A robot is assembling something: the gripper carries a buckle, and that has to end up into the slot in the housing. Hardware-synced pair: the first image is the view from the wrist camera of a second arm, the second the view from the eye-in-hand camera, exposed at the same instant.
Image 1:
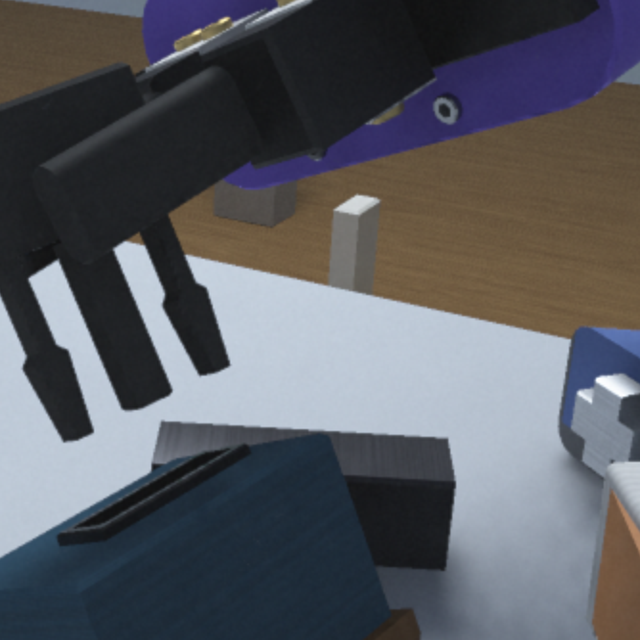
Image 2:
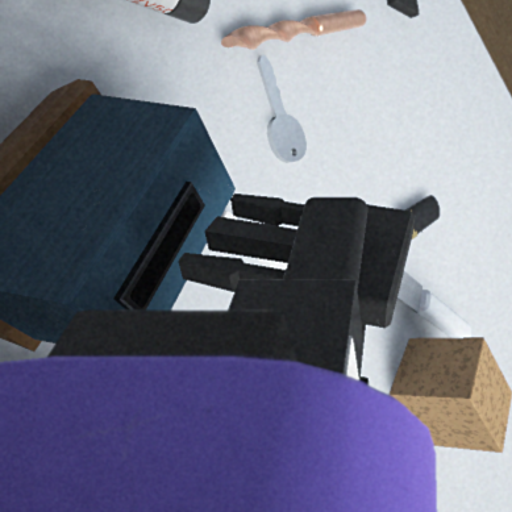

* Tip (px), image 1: (148, 403)
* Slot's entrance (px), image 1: (155, 486)
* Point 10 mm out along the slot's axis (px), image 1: (133, 427)
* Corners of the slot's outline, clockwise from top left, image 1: (69, 529), (202, 452), (233, 447), (101, 525)
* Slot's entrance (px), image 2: (168, 247)
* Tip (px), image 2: (211, 232)
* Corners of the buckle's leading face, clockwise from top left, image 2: (235, 192), (238, 210), (183, 280), (178, 260)
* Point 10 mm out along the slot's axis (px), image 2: (204, 253)
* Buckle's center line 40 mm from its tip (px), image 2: (370, 259)
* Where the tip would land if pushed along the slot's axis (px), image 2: (160, 224)
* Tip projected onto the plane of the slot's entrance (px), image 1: (179, 486)
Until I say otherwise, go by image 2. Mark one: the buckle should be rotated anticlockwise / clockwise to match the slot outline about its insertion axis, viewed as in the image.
anticlockwise
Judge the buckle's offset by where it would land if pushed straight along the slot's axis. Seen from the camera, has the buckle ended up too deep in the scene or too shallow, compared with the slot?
Too shallow
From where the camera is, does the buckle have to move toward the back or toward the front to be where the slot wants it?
back
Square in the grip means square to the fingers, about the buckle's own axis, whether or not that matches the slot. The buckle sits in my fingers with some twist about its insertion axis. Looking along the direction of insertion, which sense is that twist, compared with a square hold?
Clockwise
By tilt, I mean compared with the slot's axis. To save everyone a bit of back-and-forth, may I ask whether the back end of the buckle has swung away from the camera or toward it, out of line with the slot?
Away
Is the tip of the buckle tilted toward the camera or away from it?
toward
